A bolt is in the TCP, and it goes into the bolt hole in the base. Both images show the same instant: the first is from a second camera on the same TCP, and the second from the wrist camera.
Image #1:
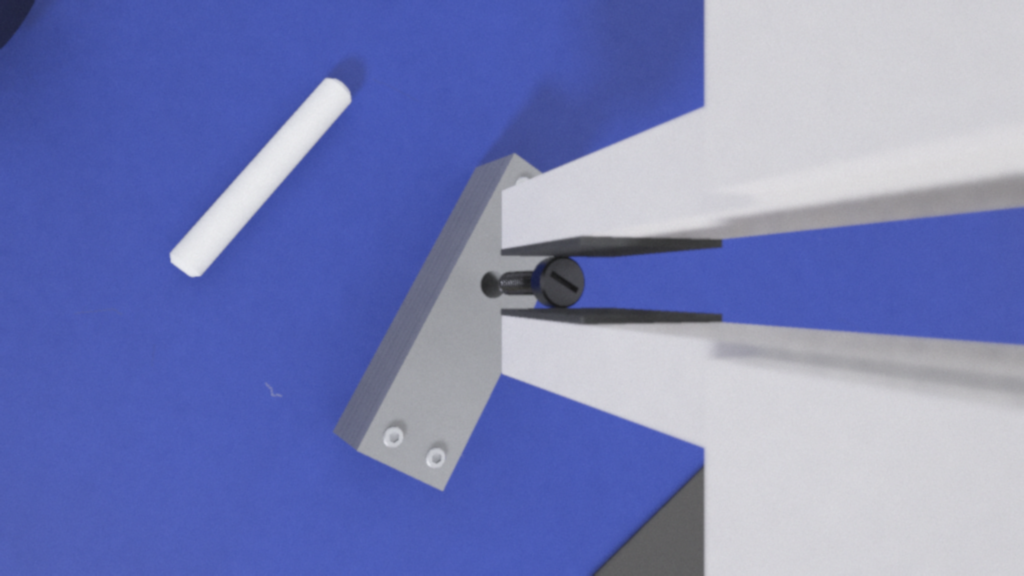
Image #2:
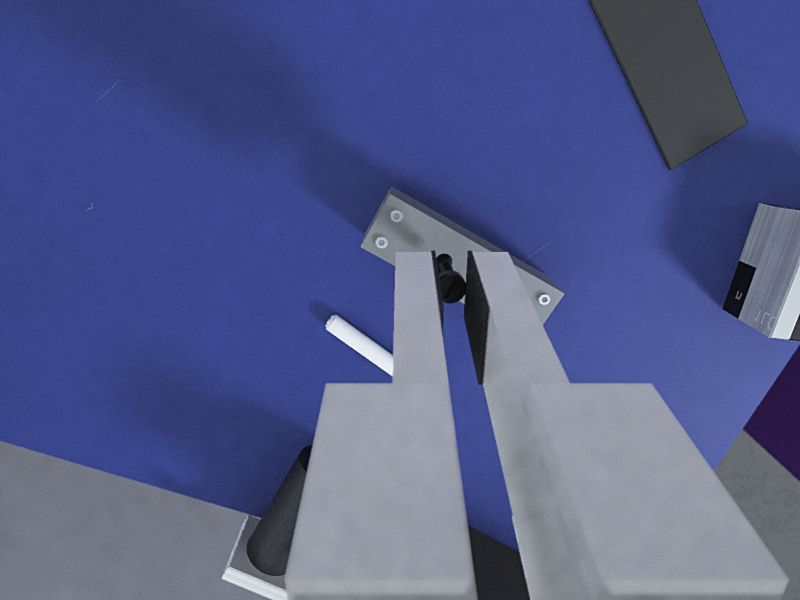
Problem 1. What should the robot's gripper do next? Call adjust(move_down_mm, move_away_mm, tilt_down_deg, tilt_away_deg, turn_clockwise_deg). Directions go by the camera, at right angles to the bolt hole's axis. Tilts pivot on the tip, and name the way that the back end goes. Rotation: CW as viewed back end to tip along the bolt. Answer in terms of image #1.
adjust(0.2, 0.3, 0, 0, 0)
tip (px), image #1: [508, 283]
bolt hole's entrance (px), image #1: [493, 284]
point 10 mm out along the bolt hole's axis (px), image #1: [513, 284]
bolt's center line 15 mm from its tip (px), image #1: [544, 282]
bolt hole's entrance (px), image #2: [443, 261]
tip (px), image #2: [445, 268]
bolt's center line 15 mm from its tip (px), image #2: [448, 281]
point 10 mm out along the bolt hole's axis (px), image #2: [446, 269]
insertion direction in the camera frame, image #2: [0.00, -0.33, 0.95]
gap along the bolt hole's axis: 8.0 mm
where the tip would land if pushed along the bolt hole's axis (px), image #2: [443, 262]
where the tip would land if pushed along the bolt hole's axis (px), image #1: [492, 283]
